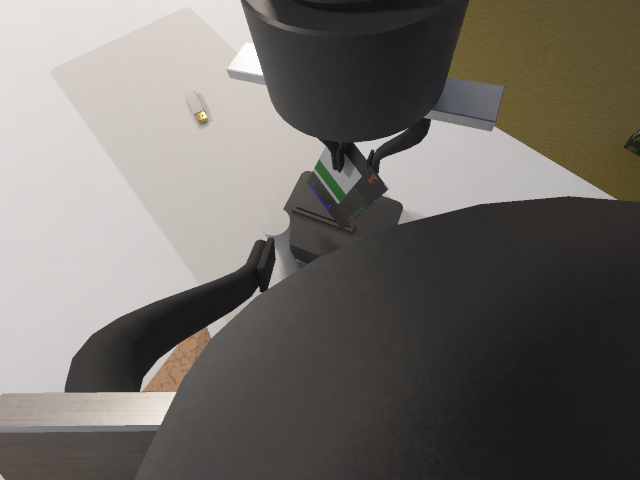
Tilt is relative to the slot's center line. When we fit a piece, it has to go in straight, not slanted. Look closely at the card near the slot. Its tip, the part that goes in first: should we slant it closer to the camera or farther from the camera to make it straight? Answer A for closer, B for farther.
A
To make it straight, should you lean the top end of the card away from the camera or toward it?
away
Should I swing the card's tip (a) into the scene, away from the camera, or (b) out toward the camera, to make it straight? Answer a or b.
b
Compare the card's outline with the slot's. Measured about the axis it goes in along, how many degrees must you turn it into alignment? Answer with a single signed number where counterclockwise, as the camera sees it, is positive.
+29 degrees
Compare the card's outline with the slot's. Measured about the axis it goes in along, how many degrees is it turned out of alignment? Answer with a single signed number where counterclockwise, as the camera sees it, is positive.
-29 degrees
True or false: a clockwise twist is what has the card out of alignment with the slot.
True
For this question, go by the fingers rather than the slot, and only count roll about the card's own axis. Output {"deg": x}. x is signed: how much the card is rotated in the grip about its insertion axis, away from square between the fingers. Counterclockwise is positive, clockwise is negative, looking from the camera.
{"deg": -29}
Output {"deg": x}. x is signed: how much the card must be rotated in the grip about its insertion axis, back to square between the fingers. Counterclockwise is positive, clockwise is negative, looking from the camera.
{"deg": 29}
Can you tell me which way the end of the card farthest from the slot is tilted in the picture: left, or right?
Right
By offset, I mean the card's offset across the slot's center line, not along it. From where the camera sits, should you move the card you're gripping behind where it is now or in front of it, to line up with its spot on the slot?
In front
